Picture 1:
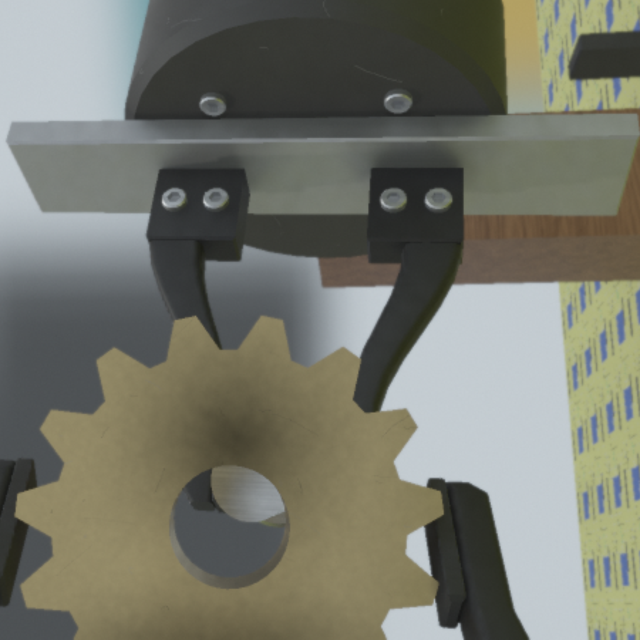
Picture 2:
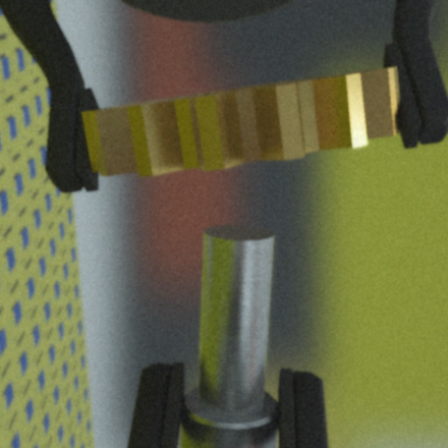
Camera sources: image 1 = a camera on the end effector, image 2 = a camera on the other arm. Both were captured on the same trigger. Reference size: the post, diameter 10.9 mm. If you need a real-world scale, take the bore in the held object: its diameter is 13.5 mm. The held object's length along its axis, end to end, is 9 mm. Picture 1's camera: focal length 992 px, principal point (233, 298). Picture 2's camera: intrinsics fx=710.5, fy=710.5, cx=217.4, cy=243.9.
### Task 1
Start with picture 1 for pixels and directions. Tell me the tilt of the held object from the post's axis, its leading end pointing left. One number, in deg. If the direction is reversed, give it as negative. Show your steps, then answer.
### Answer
Leading end at (229, 519)
10 mm back along its center line: (229, 527)
If it were straight, that would be at (213, 525)
The difference has a component of 16.1 px right
At about 8.89 px/mm, that's 16.1 / 8.89 = 1.8 mm
Its back end leans asin(1.8 / 10) = 10° that way, so its leading end points left
Answer: 10
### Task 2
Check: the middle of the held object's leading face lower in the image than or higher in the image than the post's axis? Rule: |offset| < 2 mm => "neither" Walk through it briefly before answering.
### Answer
Leading end at (229, 519), post at (250, 480)
Gap along the axis ≈ 12.6 mm
Pushed straight on, it lands at (247, 513)
Its miss has a component of 33.3 px down in the image
Scale that way ≈ 7.67 px/mm
Offset = 33.3 / 7.67 = 4.3 mm
Answer: lower
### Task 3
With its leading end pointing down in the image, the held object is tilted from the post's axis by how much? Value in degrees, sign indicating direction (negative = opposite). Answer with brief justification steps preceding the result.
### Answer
Leading end at (229, 519)
10 mm back along its center line: (229, 527)
If it were straight, that would be at (213, 525)
The difference has a component of 1.9 px down in the image
At about 9.27 px/mm, that's 1.9 / 9.27 = 0.2 mm
Its back end leans asin(0.2 / 10) = 1° that way, so its leading end points up in the image
Answer: -1
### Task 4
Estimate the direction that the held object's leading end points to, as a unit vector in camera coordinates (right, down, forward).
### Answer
[0.00, 0.14, 0.99]
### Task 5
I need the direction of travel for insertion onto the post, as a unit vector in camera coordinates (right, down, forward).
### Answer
[0.18, 0.15, 0.97]
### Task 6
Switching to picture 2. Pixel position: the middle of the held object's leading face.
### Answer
(245, 148)
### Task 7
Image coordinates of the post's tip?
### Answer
(239, 232)
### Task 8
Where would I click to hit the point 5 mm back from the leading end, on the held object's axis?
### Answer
(241, 116)
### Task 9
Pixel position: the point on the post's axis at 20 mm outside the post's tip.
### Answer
(245, 100)
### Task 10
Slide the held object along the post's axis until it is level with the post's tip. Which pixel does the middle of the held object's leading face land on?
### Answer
(241, 226)
